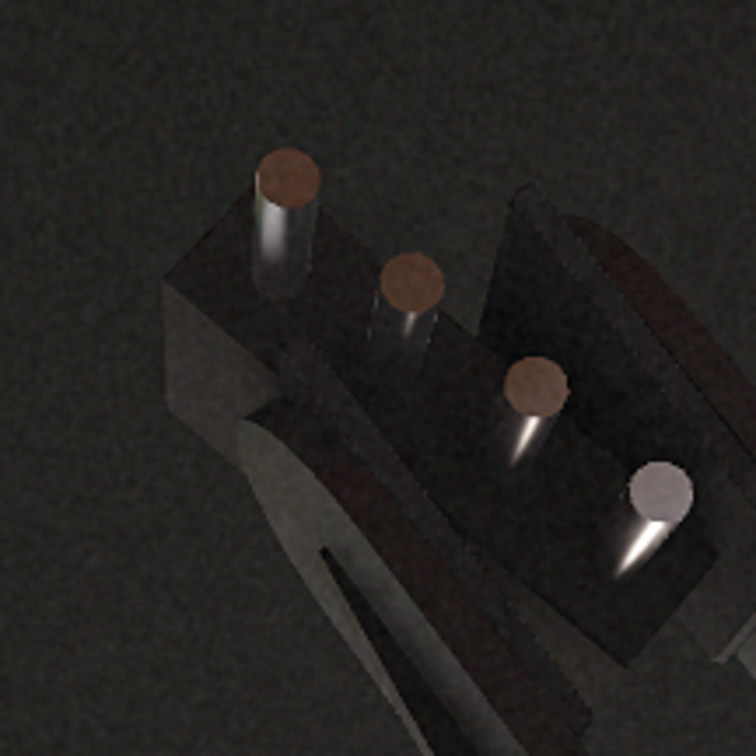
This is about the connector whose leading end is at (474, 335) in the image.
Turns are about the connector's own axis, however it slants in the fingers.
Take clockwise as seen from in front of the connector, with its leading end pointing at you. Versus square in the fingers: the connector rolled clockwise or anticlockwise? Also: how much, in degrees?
14 degrees anticlockwise
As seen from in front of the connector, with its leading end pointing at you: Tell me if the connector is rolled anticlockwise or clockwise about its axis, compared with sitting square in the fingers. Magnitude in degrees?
14 degrees anticlockwise
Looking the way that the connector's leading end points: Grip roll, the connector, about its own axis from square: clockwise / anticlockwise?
clockwise
